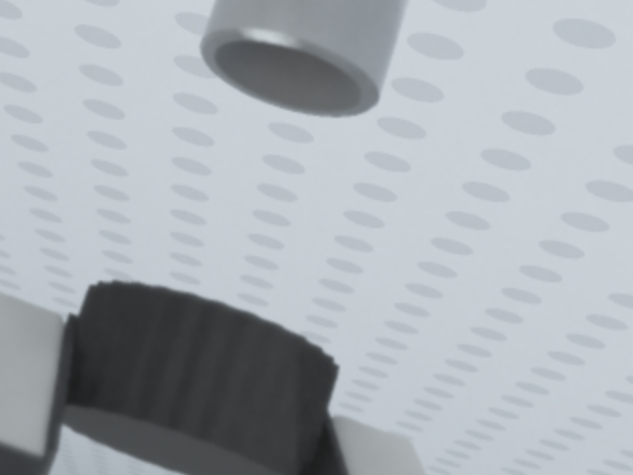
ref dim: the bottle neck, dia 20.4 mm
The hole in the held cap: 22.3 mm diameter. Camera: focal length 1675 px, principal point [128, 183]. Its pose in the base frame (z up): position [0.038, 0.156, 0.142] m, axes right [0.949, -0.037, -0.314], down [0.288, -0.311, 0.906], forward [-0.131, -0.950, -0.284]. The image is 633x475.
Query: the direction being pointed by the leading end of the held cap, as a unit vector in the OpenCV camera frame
[0.31, -0.91, 0.28]

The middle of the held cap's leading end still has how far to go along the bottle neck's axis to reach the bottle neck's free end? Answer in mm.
29 mm

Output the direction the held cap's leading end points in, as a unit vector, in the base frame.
[0.00, 0.00, -1.00]

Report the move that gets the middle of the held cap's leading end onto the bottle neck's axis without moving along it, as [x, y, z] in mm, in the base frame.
[-0.7, -0.1, 0.0]

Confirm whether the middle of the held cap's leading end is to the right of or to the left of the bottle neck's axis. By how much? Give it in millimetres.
Right, 1 mm

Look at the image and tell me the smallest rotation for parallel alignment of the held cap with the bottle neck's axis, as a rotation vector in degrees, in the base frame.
[0, 0, 0]

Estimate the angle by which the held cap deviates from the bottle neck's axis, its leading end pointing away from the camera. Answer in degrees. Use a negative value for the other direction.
0

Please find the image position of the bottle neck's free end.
[287, 77]

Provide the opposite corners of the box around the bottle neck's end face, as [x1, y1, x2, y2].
[202, 33, 374, 117]

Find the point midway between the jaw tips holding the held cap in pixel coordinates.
[182, 401]

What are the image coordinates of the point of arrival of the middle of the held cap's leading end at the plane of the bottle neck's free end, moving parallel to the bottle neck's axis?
[293, 78]

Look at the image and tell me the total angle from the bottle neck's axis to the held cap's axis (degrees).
0°
